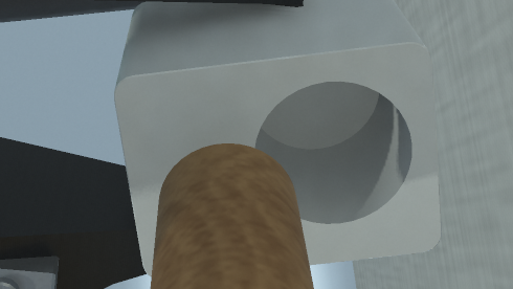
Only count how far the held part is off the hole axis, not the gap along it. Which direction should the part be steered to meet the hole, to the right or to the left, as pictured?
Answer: It should be steered to the right.
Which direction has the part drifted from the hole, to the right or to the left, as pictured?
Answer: It has drifted to the left.
